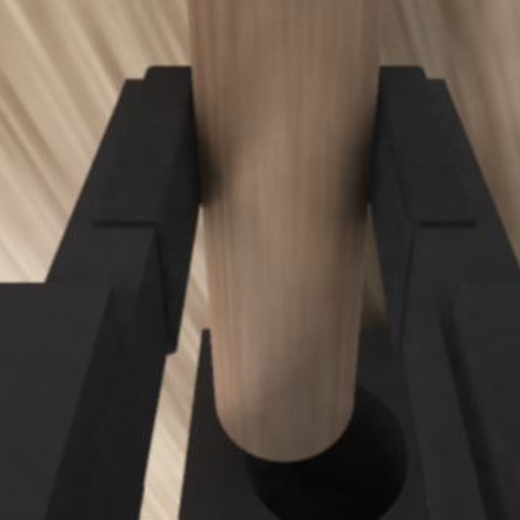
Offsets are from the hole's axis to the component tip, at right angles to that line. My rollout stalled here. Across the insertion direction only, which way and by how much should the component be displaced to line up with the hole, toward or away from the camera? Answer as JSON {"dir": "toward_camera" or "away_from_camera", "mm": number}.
{"dir": "toward_camera", "mm": 4}
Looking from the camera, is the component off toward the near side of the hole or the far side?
Far side
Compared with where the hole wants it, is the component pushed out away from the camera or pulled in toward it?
Pushed out
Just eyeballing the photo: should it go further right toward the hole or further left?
It should go further right.
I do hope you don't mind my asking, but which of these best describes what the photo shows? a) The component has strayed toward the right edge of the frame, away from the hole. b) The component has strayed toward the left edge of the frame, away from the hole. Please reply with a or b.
b
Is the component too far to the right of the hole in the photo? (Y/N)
N
